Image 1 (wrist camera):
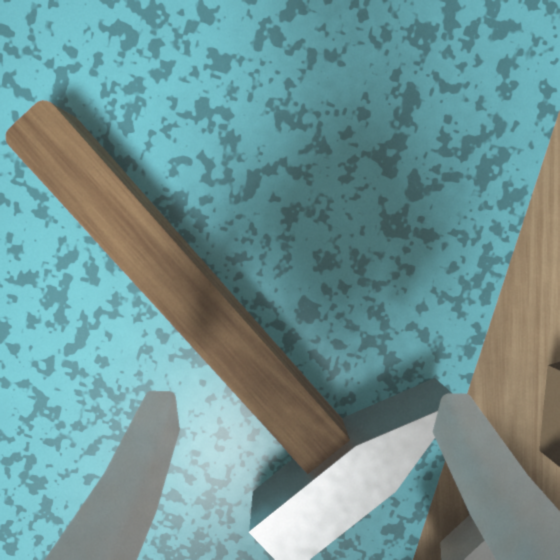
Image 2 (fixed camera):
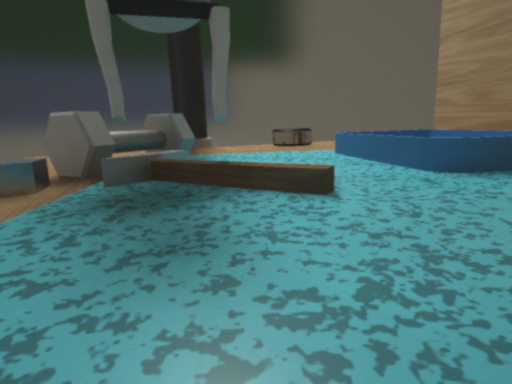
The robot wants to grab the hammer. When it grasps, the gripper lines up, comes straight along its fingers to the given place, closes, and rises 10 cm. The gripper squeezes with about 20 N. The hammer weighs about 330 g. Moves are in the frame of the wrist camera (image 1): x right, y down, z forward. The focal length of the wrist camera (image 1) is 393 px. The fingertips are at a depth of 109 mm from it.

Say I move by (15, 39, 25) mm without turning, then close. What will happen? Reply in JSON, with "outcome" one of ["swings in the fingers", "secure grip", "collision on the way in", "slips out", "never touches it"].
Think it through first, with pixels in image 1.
Open fingertips: (242, 502) and (451, 503)
Their height above the table: 32 mm
Way in: clear.
Between the pads: nothing. They close 6 mm short of it.
Answer: {"outcome": "never touches it"}
